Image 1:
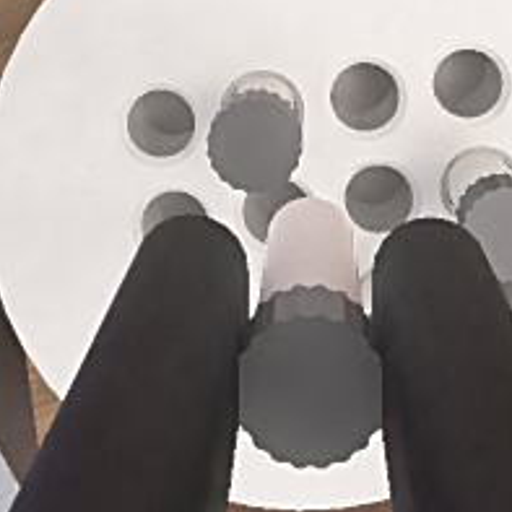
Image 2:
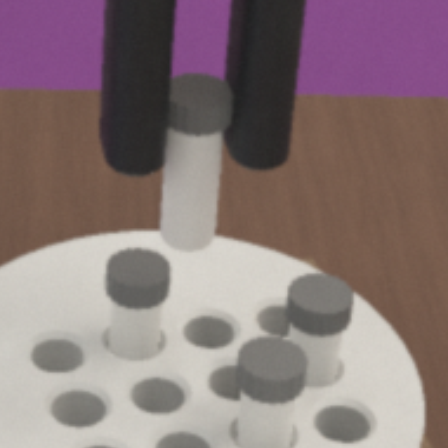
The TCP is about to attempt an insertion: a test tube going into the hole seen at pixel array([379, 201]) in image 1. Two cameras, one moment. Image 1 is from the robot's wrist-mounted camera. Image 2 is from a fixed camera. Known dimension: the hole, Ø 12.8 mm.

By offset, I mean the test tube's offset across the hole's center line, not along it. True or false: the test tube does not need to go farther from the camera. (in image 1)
False

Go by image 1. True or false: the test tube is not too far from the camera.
True
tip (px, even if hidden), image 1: (310, 237)
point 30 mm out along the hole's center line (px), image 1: (394, 271)
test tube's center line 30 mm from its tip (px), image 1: (310, 346)
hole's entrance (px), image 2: (235, 378)
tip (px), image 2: (186, 237)
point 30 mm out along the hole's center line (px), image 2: (246, 276)
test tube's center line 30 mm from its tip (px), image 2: (195, 125)
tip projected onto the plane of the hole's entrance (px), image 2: (177, 361)
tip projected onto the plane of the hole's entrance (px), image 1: (310, 160)
